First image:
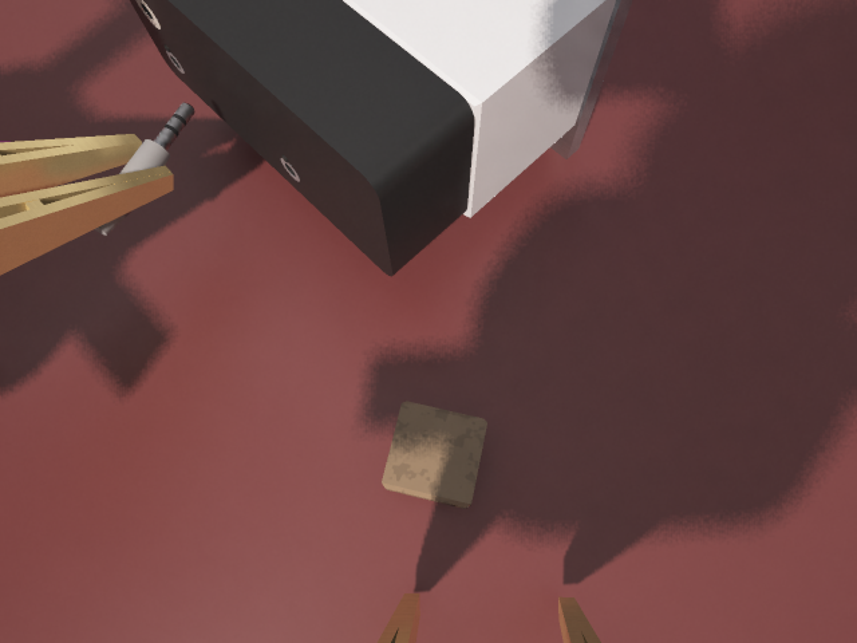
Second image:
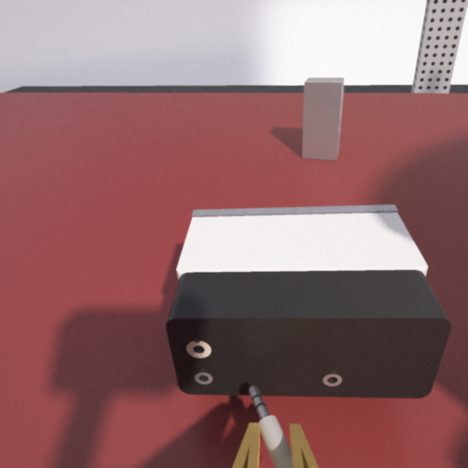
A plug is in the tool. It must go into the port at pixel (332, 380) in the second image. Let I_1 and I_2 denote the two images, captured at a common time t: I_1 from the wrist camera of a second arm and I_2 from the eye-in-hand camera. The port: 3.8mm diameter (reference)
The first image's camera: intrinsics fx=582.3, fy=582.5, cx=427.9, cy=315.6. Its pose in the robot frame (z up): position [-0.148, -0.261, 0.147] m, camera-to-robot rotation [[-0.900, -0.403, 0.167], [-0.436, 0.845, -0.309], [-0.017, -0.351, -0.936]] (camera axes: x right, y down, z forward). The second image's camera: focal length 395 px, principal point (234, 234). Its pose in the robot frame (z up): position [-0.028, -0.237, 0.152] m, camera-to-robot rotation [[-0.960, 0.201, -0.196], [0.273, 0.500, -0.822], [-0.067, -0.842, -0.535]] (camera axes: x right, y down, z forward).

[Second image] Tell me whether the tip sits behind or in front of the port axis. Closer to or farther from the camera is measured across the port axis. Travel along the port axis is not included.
in front
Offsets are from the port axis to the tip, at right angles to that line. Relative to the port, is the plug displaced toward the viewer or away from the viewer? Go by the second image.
Toward the viewer
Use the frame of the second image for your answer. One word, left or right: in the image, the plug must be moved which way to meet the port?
right
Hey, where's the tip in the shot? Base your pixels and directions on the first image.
(189, 106)
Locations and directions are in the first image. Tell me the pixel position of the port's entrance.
(290, 169)
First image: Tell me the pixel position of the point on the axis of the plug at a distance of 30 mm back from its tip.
(118, 201)
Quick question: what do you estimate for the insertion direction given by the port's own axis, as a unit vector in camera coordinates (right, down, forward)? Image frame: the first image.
[0.71, -0.66, 0.23]
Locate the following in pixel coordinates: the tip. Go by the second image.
(252, 388)
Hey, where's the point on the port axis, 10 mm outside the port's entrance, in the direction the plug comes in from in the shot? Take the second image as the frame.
(336, 404)
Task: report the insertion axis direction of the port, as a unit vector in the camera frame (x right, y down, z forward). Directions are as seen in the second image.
[0.07, -0.54, 0.84]
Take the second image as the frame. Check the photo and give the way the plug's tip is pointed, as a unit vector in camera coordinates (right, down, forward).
[-0.30, -0.47, 0.83]
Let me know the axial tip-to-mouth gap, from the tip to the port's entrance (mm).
7.1 mm
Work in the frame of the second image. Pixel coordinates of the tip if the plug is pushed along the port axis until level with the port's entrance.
(253, 371)
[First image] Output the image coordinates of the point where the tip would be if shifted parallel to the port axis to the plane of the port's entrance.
(212, 90)
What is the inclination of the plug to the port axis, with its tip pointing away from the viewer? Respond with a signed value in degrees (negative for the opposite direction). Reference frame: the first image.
16
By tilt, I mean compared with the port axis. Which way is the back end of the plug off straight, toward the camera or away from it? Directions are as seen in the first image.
Toward the camera, by 16°.
